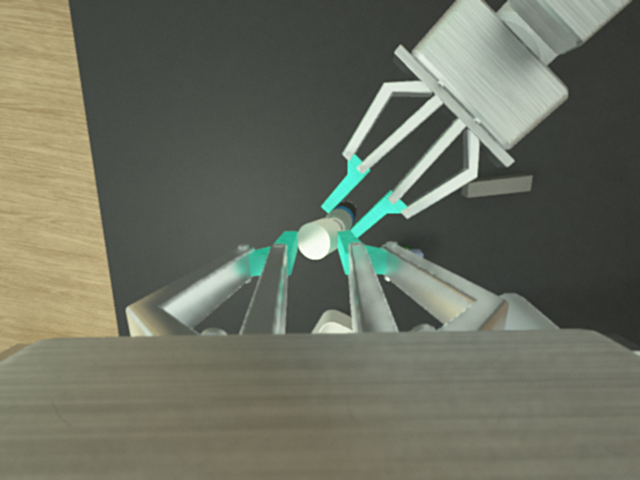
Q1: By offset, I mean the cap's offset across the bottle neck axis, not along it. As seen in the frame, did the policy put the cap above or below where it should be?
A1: Above

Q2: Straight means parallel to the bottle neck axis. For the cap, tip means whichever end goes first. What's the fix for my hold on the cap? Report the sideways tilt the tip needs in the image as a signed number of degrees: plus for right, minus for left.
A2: -16°
